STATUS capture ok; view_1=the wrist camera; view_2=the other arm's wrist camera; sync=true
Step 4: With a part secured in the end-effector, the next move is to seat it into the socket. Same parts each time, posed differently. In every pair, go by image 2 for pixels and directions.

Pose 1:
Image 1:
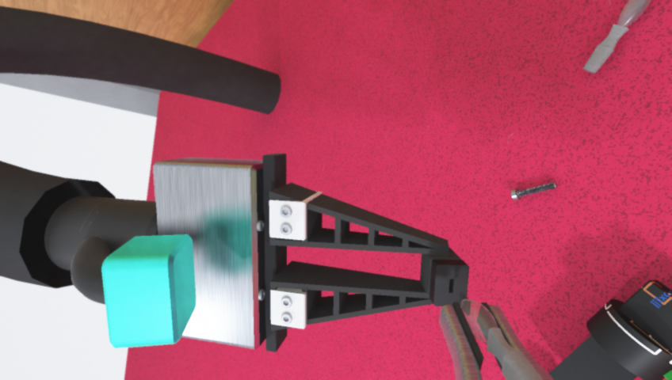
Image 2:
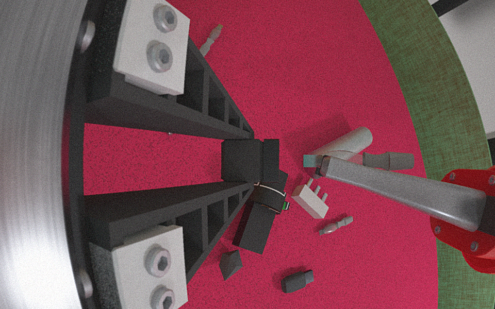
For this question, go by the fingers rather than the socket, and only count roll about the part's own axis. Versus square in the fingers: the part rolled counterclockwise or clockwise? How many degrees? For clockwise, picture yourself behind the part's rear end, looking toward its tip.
0 degrees

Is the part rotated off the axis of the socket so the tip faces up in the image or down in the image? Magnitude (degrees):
0 degrees

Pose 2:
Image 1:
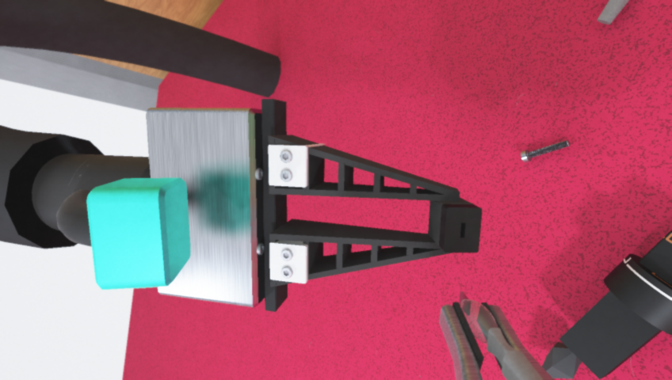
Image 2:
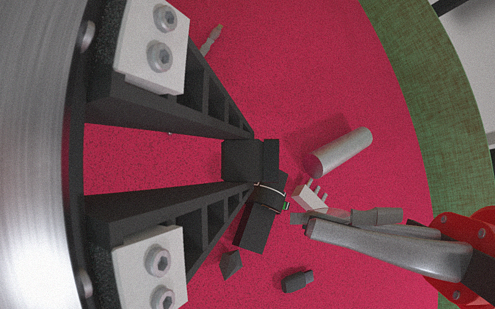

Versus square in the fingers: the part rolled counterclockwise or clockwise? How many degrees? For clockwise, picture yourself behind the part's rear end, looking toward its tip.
0 degrees

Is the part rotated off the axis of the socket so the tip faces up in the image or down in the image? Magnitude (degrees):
0 degrees

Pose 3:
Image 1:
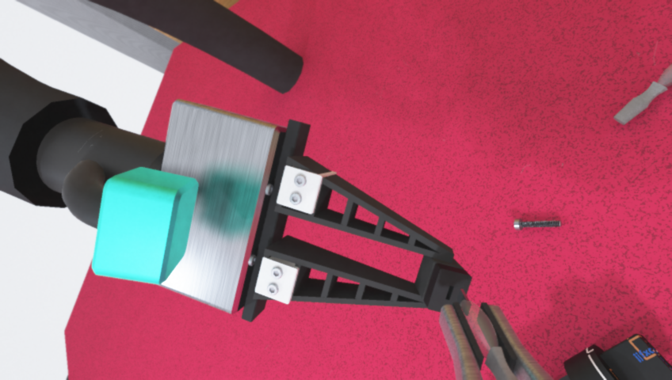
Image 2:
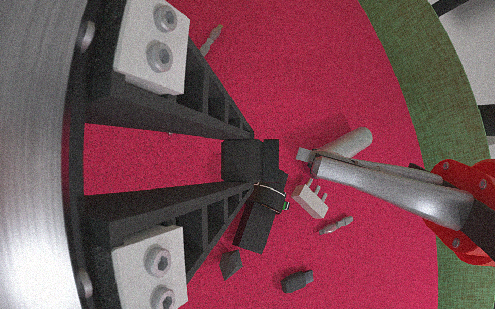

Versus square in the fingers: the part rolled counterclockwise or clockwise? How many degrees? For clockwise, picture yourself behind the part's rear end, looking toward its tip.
clockwise, 4 degrees

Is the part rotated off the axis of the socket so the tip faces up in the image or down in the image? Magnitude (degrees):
up, 15 degrees

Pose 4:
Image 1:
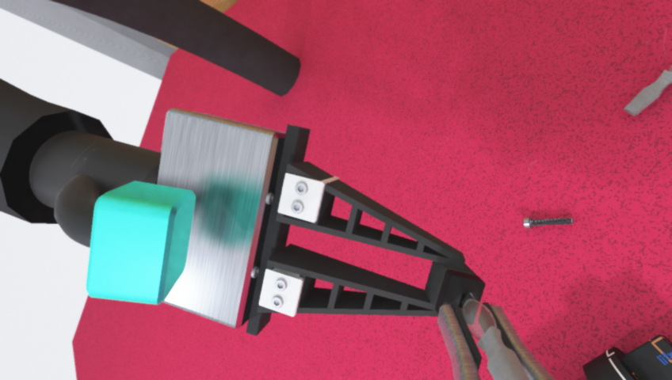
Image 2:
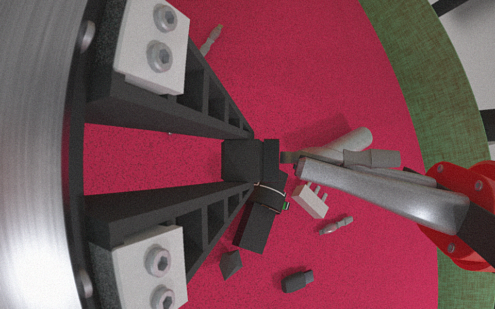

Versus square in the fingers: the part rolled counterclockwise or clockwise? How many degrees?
clockwise, 31 degrees

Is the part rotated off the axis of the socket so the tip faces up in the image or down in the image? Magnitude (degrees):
0 degrees

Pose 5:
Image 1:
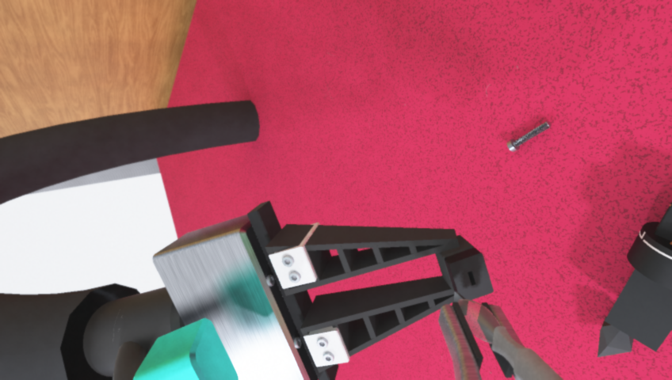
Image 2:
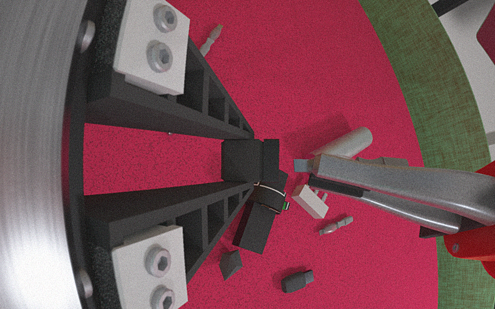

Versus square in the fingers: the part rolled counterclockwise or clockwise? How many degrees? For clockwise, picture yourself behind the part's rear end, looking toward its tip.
clockwise, 3 degrees

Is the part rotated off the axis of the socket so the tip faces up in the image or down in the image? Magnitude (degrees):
0 degrees
